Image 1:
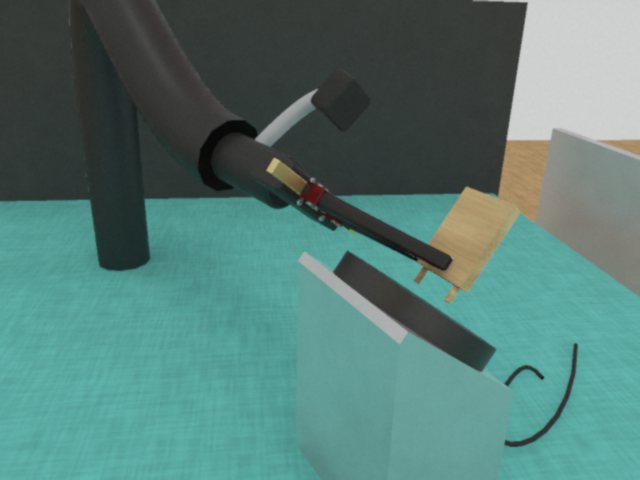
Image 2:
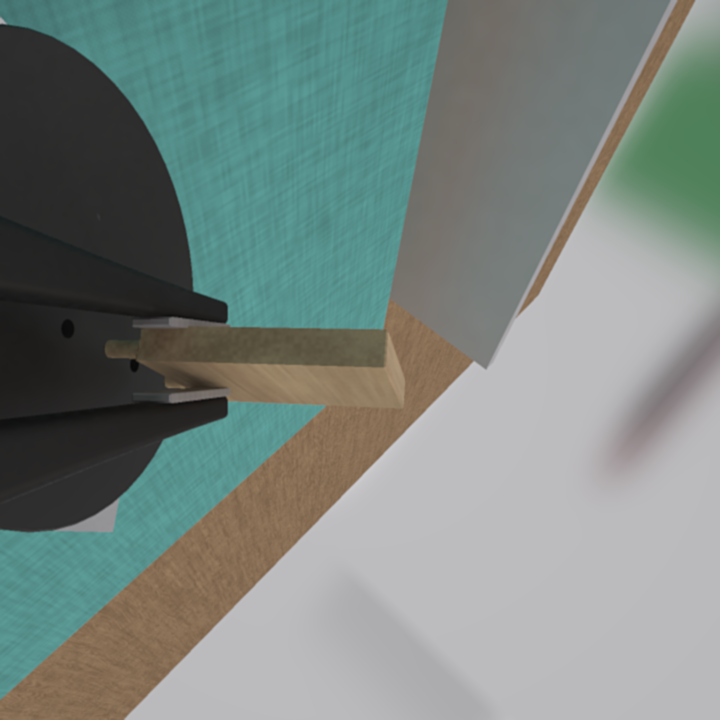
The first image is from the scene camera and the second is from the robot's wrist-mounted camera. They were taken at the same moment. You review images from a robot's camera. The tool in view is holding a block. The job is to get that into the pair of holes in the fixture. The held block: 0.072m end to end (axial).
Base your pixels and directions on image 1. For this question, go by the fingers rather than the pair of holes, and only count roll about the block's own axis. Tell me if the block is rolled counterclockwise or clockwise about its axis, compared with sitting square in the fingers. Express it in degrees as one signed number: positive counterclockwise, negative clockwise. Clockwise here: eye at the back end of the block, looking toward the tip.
-17.1
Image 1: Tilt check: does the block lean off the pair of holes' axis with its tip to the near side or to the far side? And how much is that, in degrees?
Far side, 0.3°
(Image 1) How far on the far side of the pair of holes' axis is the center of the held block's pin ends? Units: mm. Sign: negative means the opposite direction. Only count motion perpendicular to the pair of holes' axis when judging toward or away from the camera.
-6.6
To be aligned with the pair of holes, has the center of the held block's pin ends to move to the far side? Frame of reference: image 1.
Yes
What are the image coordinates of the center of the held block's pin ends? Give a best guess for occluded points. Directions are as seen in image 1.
(431, 292)
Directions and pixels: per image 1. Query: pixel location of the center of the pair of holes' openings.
(420, 298)
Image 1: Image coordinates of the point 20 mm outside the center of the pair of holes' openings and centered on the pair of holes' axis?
(437, 273)
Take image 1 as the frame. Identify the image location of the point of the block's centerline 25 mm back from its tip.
(452, 259)
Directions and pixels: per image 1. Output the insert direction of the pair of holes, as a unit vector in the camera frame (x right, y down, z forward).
[-0.55, 0.84, 0.02]
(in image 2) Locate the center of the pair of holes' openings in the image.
(104, 348)
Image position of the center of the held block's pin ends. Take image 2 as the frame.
(139, 366)
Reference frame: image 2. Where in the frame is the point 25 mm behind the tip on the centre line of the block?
(223, 368)
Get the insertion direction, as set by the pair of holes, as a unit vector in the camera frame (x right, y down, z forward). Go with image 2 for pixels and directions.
[-0.98, -0.02, 0.18]
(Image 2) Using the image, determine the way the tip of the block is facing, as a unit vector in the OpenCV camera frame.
[-0.98, -0.03, 0.18]
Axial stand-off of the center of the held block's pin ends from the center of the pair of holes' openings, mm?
7.4 mm
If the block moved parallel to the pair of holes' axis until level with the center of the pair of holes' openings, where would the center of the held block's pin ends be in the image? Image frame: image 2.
(115, 365)
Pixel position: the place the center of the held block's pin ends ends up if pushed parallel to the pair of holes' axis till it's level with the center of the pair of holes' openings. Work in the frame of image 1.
(424, 301)
